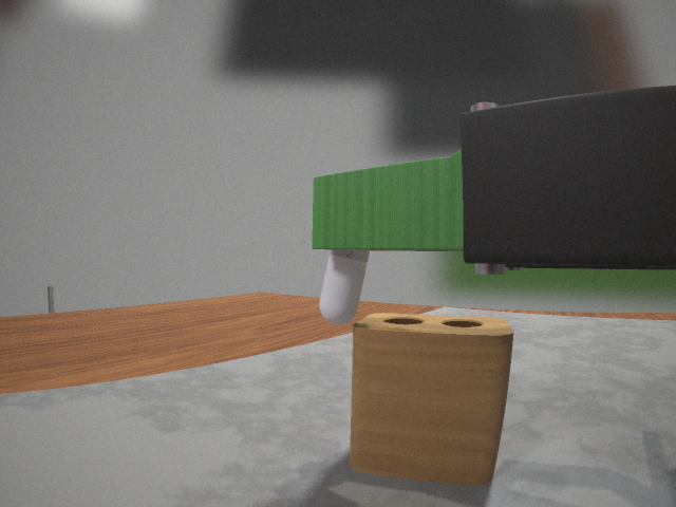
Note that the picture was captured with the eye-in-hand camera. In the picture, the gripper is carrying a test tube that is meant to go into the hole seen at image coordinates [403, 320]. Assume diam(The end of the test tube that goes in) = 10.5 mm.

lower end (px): [334, 323]
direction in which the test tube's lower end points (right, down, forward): [-0.20, 0.98, -0.04]
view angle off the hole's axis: 80°
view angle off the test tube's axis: 81°
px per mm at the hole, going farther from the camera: 0.7
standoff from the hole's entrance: 0.3 mm
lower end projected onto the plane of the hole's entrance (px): [334, 324]

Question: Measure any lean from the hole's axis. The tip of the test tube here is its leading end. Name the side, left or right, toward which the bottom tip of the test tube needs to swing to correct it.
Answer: right

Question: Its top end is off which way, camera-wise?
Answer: Away from the camera.

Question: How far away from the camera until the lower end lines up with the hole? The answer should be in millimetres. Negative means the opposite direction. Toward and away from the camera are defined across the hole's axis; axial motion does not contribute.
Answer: 8.5

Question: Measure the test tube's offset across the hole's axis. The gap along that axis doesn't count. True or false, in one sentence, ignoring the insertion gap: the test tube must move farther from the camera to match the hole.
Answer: True, it must move farther from the camera.
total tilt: 11°
